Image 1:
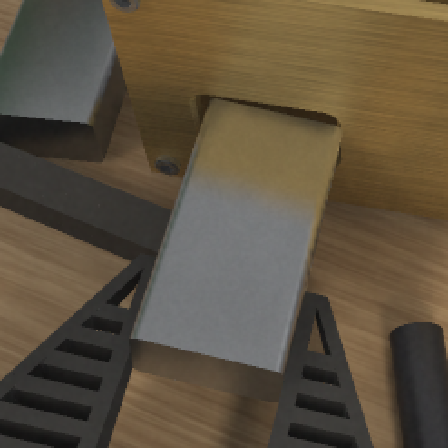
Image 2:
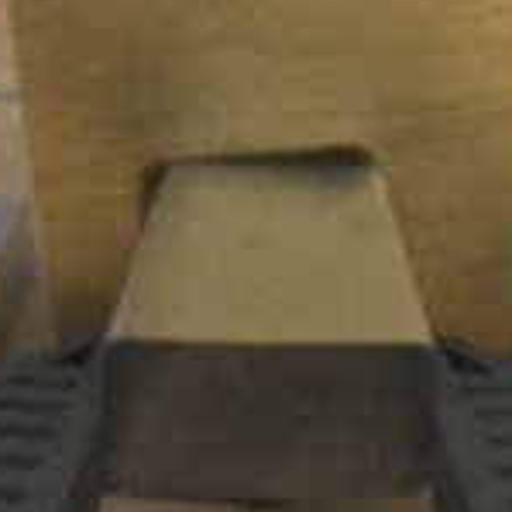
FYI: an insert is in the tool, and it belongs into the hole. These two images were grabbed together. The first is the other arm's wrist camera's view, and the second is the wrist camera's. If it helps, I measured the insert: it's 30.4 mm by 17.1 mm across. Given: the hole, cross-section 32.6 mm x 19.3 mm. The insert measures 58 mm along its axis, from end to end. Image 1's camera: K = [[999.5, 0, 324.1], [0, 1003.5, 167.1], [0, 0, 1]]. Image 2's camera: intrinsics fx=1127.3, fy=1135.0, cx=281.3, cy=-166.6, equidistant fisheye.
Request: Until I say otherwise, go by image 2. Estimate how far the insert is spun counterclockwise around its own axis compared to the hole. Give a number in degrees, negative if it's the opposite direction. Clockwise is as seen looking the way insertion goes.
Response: -6.8
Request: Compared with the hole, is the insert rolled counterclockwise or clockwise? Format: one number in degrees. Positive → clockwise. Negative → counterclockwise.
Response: 6.8
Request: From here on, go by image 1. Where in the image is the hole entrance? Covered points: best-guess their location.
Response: (266, 132)
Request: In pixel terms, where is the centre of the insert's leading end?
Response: (273, 134)
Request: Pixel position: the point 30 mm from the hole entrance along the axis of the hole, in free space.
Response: (233, 245)
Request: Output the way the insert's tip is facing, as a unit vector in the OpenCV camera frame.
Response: [0.20, -0.81, 0.55]
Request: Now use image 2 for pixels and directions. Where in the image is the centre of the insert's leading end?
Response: (272, 223)
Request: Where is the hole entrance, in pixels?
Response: (260, 224)
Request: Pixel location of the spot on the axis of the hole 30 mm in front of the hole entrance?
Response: (256, 307)
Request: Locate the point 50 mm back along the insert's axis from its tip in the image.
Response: (269, 384)
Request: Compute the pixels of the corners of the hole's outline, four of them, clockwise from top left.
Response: (137, 168), (369, 147), (380, 274), (154, 295)
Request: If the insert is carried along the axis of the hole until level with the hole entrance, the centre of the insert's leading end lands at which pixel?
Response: (272, 223)
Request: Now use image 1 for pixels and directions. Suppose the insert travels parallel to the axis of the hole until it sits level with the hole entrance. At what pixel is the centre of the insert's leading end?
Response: (274, 133)
